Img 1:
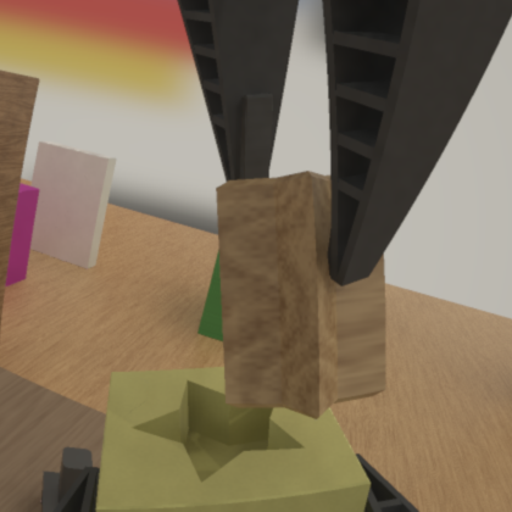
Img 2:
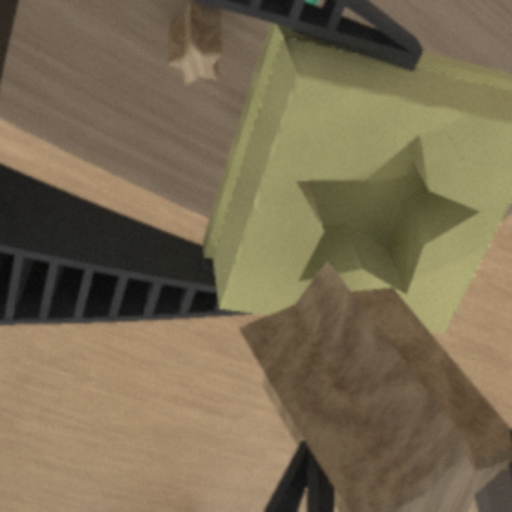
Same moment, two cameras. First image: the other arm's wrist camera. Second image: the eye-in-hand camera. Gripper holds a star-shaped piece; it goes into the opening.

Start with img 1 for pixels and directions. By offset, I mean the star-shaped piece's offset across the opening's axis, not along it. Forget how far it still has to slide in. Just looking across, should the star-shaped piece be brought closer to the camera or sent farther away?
farther away
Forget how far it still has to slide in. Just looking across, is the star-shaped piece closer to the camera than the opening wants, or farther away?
closer
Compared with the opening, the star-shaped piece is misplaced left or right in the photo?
Right
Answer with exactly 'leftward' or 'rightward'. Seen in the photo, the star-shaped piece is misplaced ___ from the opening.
rightward
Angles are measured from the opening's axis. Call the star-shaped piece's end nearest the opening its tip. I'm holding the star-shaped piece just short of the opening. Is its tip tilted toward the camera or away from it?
Toward the camera.
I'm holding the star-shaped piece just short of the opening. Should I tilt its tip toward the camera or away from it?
Away from the camera.
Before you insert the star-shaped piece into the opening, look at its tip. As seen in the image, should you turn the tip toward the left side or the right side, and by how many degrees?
The left side, 4.0 degrees
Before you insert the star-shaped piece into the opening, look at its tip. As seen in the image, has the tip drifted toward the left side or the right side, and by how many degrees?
The right side, 4.0 degrees
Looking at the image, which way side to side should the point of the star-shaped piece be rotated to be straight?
Left
